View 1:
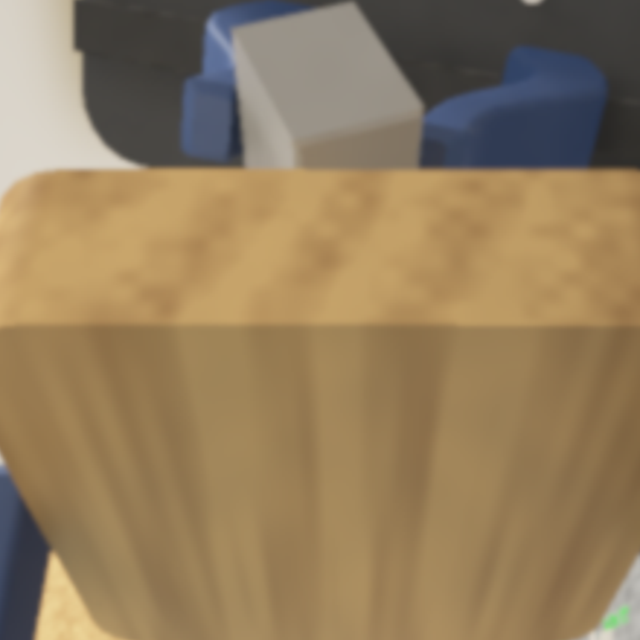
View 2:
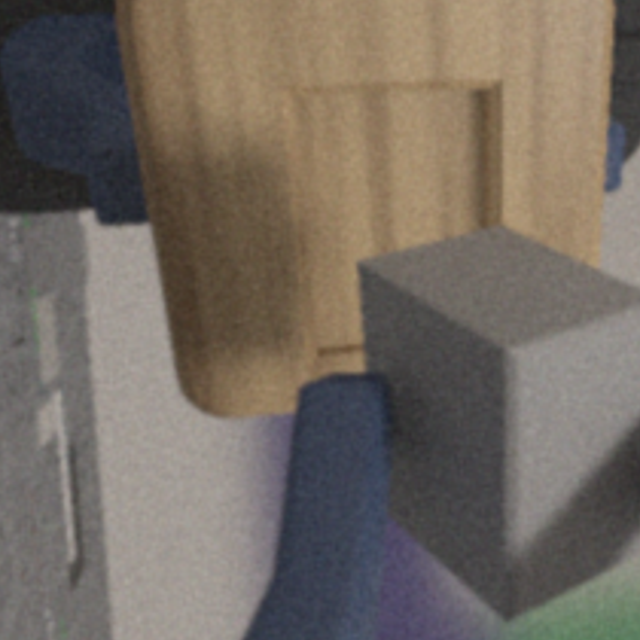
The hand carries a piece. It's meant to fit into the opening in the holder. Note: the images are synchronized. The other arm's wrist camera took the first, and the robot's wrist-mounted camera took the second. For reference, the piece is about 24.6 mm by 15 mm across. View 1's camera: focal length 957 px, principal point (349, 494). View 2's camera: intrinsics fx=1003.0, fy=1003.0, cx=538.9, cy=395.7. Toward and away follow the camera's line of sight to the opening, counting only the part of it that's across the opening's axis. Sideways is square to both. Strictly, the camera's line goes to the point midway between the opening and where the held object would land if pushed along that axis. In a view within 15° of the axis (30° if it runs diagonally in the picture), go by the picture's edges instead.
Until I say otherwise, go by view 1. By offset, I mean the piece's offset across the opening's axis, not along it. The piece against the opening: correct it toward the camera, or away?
toward the camera

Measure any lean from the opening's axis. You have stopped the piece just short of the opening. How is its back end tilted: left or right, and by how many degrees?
Left, 22°

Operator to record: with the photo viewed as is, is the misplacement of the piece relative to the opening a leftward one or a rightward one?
Rightward
